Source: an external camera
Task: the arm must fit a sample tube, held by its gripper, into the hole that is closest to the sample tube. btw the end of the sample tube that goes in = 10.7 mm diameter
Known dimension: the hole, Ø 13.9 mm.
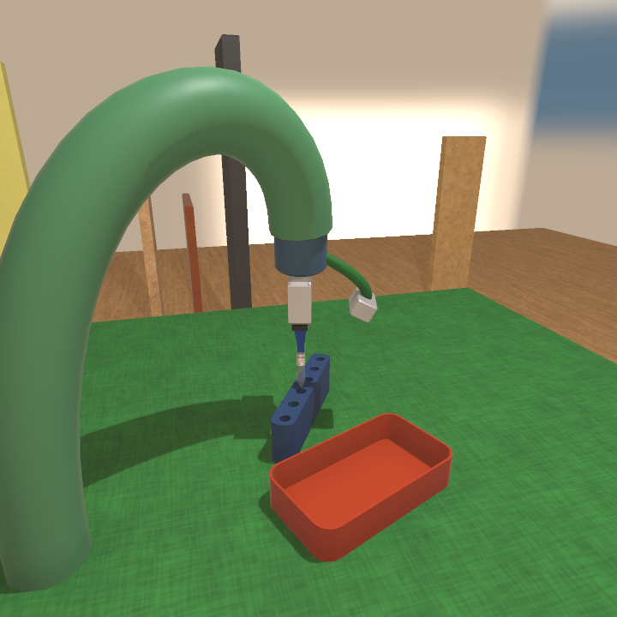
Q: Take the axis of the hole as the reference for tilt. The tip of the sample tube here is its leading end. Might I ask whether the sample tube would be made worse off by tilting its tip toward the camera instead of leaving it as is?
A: Yes

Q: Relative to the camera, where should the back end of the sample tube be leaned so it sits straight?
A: Toward the camera

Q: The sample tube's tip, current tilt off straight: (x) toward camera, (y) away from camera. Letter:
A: x
